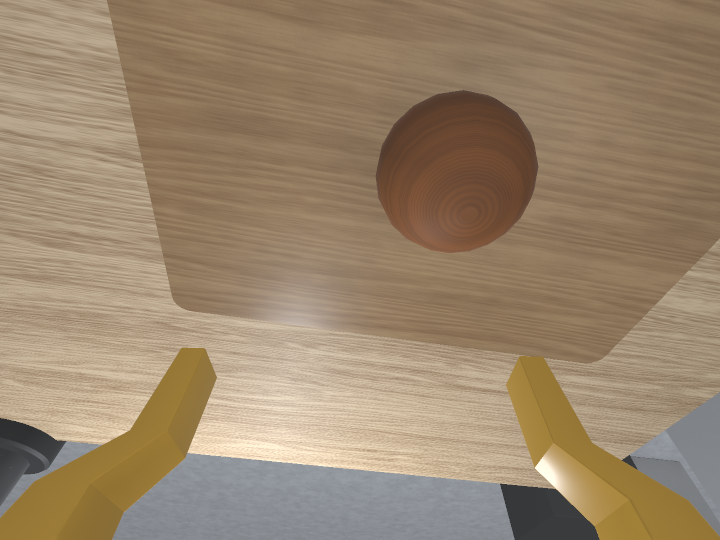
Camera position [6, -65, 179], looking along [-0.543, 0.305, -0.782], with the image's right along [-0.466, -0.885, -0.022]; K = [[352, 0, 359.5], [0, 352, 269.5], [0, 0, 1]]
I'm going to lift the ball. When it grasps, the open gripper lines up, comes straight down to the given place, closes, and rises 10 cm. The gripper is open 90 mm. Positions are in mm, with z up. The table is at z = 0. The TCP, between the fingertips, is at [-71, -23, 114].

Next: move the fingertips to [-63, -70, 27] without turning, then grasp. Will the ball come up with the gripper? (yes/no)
yes
